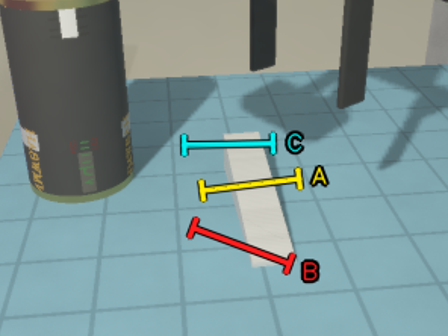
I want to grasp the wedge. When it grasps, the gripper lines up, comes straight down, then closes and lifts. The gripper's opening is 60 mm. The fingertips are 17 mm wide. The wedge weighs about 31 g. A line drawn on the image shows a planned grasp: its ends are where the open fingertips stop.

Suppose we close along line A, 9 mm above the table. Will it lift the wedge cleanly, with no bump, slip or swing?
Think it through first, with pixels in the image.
Open fingertips: (202, 190) and (299, 178)
Way in: clear.
The fingers overlap it by 10 mm from their tips.
Width at the pads: 23 mm
Once gripped, the pads press on it about 5° from head-on.
Weight: about 31 g
Center of mass: (251, 185), 0 mm horizontally from the middle of where it's gripped
The pads can hold that.
Answer: Yes
